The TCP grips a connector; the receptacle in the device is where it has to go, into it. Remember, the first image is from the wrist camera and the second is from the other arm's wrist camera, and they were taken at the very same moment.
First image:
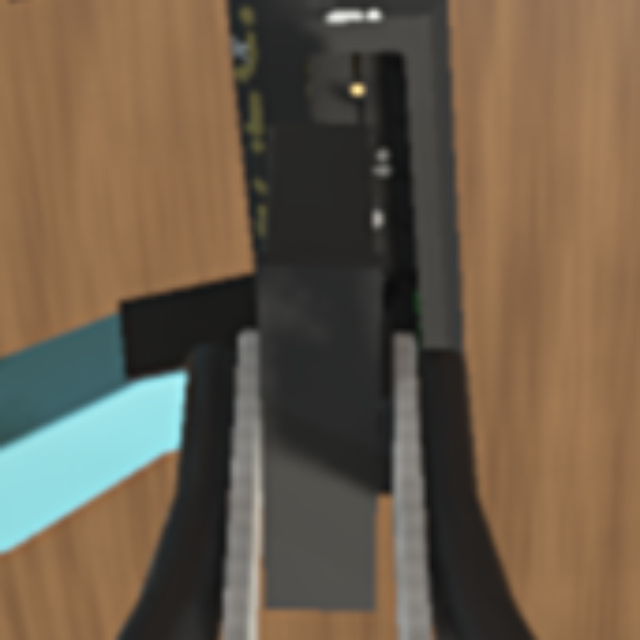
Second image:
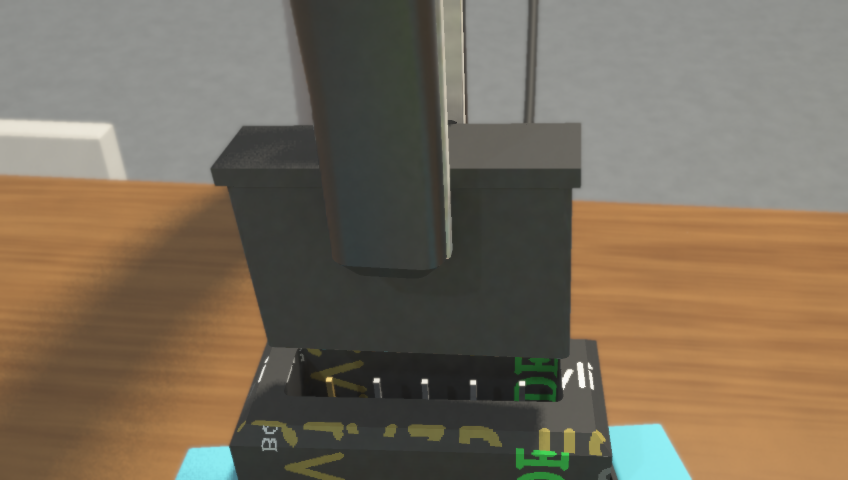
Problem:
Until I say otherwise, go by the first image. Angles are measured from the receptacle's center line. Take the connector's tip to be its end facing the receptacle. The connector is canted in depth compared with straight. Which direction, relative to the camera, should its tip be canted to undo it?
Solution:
Toward the camera

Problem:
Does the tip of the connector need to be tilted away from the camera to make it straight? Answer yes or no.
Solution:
no

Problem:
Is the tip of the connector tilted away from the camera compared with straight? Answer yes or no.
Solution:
yes

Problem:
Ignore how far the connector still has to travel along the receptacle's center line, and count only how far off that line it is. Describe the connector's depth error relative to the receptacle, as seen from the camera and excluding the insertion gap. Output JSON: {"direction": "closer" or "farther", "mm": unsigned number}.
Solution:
{"direction": "farther", "mm": 0.6}

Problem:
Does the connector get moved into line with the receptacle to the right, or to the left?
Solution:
right

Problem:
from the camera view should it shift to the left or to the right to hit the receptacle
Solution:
to the right

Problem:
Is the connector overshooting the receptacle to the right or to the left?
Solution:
left

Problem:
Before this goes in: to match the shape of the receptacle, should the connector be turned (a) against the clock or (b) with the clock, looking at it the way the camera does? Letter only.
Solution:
a
